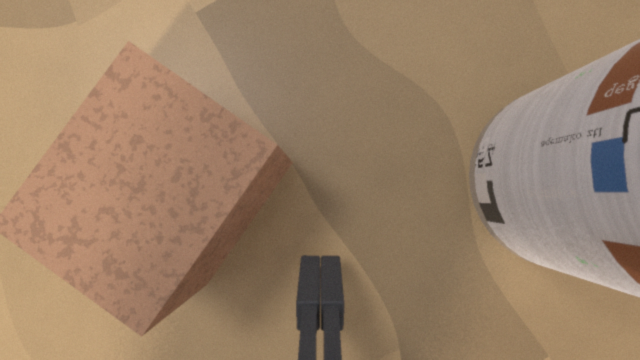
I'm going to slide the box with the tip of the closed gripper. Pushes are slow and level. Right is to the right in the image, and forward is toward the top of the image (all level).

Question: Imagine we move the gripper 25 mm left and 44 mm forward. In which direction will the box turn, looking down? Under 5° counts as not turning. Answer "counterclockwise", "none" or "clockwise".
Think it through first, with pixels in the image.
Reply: The push goes from [320, 267] to [256, 154].
In the image, it goes mostly up.
The center of mass is at [175, 187]. Projected to the push's height, it's at [193, 188].
The push's line passes right of the center of mass.
Pushing up, right of the center of mass, turns it counterclockwise.
Answer: counterclockwise
